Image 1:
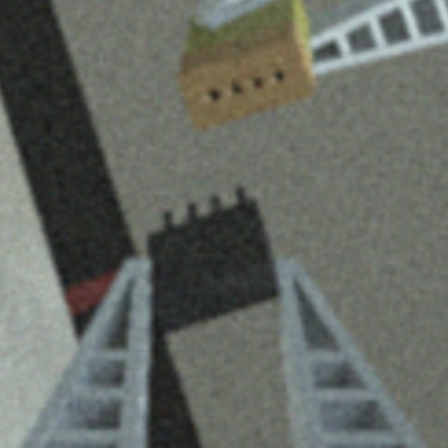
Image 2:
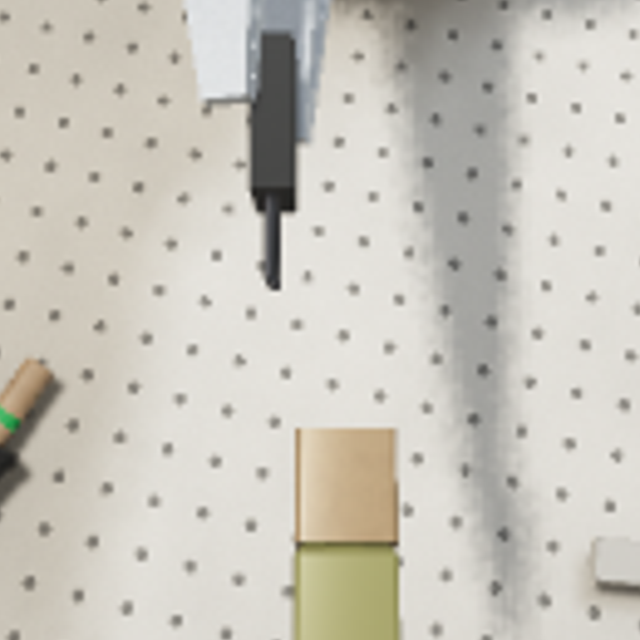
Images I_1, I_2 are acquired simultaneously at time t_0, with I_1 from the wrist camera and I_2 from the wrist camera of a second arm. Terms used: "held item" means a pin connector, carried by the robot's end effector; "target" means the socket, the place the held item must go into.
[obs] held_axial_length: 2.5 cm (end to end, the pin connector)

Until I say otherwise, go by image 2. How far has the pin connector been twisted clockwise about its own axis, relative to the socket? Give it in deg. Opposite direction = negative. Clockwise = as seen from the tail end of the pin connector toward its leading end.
1

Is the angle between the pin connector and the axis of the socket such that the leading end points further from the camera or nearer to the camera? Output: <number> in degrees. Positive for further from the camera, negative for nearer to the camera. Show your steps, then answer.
Leading end at (271, 282)
20 mm back along its center line: (274, 96)
If it were straight, that would be at (275, 103)
The difference has a component of 8.3 px nearer to the camera
At about 3.33 px/mm, that's 8.3 / 3.33 = 2.5 mm
Its tail end leans asin(2.5 / 20) = 7° that way, so its leading end points further from the camera
Answer: 7

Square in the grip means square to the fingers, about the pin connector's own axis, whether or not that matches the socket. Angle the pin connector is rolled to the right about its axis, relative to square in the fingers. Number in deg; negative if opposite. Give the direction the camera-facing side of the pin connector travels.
17

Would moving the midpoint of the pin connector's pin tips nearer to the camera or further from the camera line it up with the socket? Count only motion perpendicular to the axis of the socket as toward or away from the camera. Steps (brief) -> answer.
Image 2: leading end at (271, 282), socket at (344, 446)
Image 1: leading end at (203, 202), socket at (245, 85)
Let g be the gap along the axis, d the offset away from image 2's camera, and s the offset to the right in image 2
s ≈ -7.4 mm
In image 2 it looks 16.1 mm out along the axis: 0.99 g - 0.16 d = 16.1
In image 1 it looks -4.7 mm across the axis (right is positive): -0.92 d - 0.4 s = -4.7
Solving: g = 17.6 mm, d = 8.3 mm
Answer: nearer

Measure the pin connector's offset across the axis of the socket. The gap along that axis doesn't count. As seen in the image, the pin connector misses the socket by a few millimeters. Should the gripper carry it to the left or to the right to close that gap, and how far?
To the right, 7.4 mm

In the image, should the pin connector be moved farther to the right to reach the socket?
Yes

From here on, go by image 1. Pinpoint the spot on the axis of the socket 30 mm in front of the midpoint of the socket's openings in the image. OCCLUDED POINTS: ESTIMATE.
(239, 176)

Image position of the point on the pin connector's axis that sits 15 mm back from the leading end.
(210, 256)

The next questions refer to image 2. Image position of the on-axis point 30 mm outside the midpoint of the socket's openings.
(343, 143)

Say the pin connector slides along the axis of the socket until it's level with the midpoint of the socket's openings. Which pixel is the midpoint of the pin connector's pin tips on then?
(268, 460)

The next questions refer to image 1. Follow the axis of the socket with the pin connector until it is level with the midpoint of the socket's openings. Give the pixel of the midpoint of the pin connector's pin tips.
(210, 147)

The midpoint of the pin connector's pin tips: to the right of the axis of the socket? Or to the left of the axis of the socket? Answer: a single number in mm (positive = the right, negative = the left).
-4.4

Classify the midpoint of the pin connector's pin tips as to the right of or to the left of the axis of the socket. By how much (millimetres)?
4.4 mm left
